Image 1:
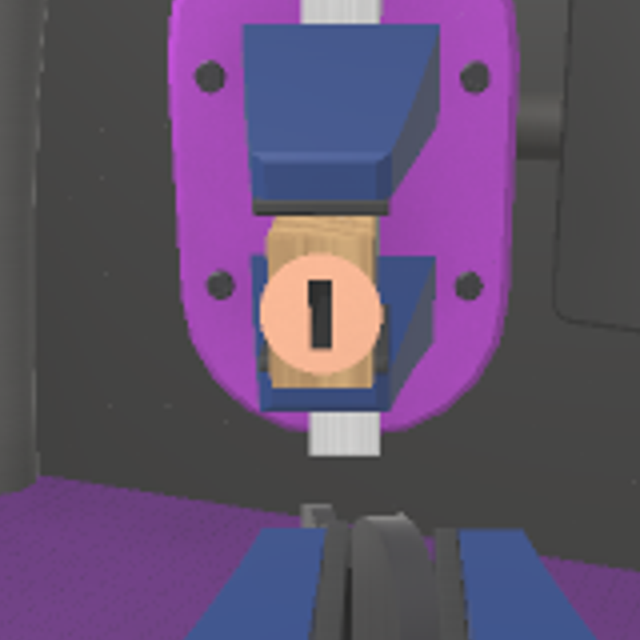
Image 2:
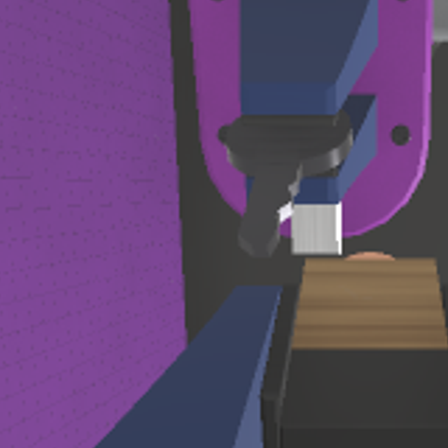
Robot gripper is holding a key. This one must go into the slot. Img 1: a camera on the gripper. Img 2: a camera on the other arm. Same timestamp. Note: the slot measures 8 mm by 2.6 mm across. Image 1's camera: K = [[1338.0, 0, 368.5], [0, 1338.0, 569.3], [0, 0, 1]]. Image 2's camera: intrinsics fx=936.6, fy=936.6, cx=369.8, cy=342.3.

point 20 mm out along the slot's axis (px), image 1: [310, 368]
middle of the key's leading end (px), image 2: [260, 251]
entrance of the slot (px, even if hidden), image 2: [370, 299]
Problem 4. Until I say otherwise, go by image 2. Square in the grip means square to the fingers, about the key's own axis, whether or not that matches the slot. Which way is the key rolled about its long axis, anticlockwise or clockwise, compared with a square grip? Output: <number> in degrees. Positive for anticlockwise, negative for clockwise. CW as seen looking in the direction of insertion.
-3
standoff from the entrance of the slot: 17.7 mm
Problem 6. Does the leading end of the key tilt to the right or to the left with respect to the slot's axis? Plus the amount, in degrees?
left, 1 deg
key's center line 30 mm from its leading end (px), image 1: [374, 630]
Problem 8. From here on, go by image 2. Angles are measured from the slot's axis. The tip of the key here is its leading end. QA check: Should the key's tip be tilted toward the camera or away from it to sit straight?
The tip should be tilted 14° toward the camera.
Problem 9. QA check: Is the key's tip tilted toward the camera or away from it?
The tip is tilted 14° away from the camera.
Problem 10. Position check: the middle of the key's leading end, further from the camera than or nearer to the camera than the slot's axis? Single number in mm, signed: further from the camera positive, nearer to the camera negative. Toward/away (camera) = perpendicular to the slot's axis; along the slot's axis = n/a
+2.7
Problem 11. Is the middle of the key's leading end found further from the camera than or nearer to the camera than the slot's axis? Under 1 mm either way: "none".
further
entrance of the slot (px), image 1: [320, 314]
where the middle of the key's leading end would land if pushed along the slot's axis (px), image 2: [246, 301]
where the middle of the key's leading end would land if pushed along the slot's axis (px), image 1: [321, 453]
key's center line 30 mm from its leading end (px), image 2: [286, 151]
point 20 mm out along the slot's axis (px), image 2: [370, 244]
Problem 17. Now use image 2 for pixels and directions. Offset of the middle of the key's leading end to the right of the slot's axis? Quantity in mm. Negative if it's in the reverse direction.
-16.3
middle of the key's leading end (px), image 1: [312, 513]
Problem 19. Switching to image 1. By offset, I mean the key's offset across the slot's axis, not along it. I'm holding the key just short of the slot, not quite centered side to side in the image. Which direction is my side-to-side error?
Rightward.
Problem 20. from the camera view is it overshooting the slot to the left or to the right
to the right
